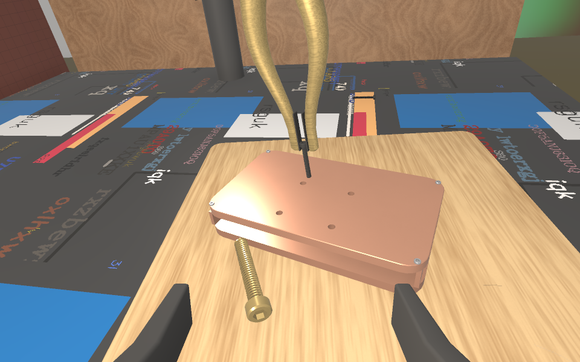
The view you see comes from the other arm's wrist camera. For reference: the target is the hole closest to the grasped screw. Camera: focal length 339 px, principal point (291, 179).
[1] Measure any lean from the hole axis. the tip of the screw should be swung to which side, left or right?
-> left
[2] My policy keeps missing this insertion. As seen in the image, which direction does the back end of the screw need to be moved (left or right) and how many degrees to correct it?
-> Right, 5 degrees
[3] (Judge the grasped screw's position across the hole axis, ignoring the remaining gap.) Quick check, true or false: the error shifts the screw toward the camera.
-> False
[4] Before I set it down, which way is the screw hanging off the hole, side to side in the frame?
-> Right
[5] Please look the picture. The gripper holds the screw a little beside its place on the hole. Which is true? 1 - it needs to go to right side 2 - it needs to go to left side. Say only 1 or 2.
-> 2
